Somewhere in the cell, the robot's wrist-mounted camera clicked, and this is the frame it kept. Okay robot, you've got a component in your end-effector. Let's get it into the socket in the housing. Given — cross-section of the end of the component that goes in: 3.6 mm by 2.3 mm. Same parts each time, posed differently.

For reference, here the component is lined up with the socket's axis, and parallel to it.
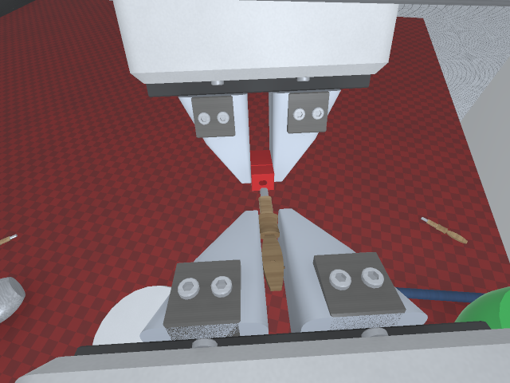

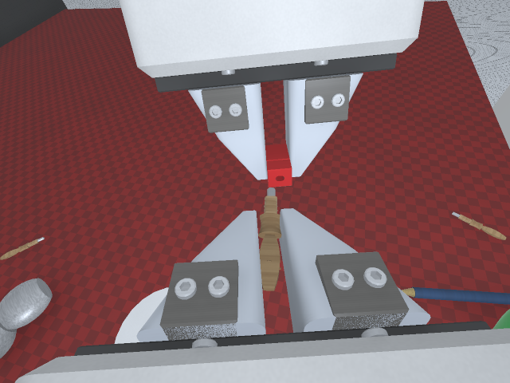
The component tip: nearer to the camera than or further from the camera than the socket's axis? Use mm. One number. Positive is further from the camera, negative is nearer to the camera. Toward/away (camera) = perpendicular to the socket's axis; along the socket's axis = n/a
+5

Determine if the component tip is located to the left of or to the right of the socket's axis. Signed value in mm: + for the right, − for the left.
-5

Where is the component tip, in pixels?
(271, 189)

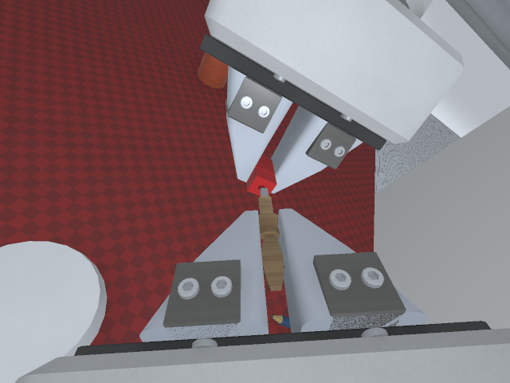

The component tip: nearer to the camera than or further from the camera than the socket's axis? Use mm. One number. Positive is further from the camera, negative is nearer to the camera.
-1

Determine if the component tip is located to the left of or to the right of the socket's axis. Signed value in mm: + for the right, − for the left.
+1

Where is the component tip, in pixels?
(263, 189)

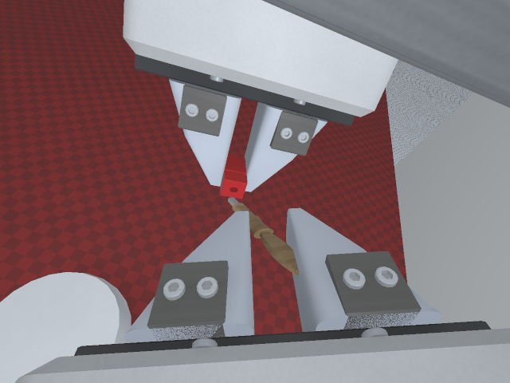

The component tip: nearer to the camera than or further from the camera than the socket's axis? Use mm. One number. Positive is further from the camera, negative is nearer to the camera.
+2

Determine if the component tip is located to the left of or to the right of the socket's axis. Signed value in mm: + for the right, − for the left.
-1

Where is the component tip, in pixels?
(231, 199)

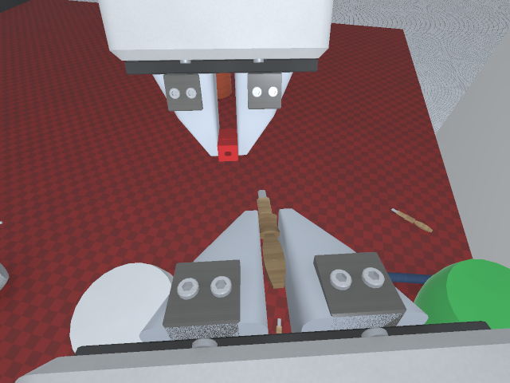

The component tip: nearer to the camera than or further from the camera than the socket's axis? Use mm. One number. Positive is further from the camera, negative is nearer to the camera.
+5

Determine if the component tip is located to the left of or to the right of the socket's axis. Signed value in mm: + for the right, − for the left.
+16

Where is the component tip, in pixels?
(261, 191)

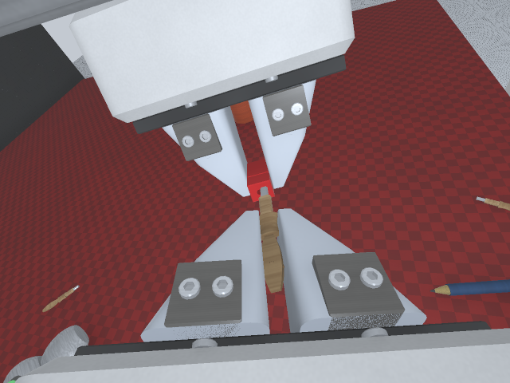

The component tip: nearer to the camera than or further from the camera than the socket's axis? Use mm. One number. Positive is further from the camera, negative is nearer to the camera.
-2

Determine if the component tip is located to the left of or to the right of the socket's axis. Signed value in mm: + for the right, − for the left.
+1

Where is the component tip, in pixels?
(263, 188)

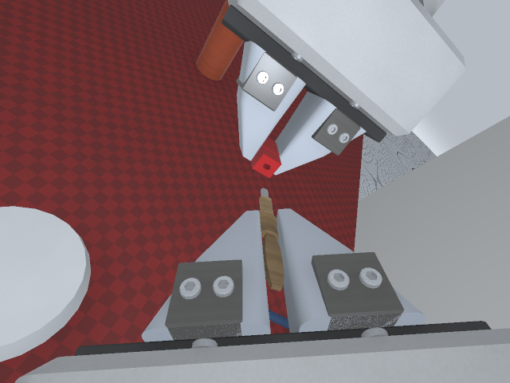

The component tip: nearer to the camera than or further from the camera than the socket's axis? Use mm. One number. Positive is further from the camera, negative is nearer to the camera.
+6

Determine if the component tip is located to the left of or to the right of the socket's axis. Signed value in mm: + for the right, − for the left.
-3

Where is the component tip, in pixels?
(264, 190)

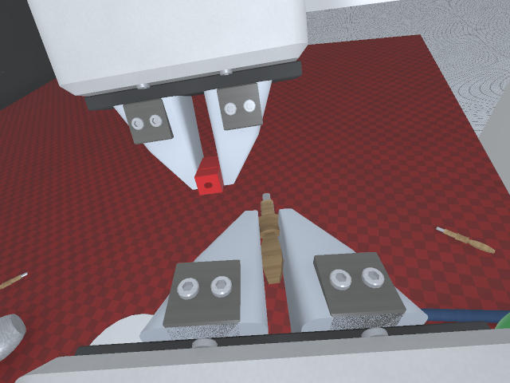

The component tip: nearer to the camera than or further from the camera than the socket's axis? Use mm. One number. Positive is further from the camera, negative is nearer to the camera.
+2

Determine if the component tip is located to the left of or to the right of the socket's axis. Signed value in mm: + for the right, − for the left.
+27

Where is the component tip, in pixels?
(266, 195)
